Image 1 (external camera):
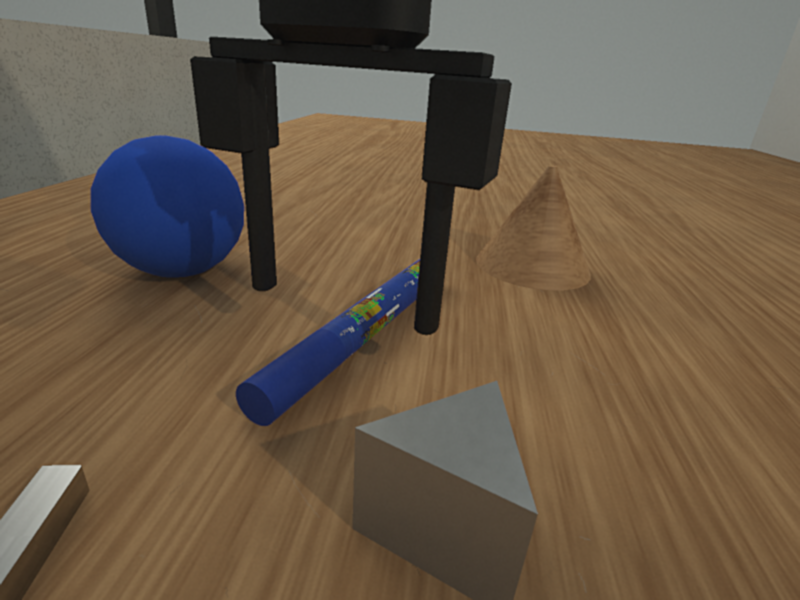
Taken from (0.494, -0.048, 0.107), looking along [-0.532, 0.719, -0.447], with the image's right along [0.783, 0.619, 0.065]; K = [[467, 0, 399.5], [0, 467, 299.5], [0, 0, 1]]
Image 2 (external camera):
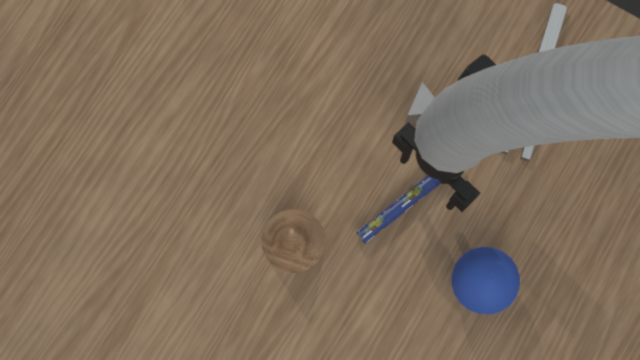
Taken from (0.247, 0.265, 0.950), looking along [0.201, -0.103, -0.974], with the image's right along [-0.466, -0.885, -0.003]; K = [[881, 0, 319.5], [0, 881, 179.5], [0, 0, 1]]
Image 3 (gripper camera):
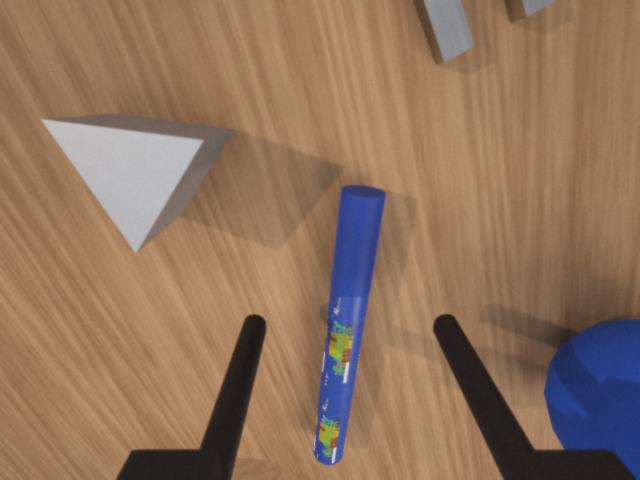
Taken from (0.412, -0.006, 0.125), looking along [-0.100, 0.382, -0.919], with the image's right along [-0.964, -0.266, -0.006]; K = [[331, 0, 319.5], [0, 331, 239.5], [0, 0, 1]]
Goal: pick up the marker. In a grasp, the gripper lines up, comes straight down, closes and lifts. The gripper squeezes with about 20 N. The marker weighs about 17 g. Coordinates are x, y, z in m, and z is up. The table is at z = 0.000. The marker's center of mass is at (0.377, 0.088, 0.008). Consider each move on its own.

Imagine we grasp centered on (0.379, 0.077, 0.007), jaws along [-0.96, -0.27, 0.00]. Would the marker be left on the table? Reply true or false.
false

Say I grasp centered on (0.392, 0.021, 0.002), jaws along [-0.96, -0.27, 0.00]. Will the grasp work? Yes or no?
Yes
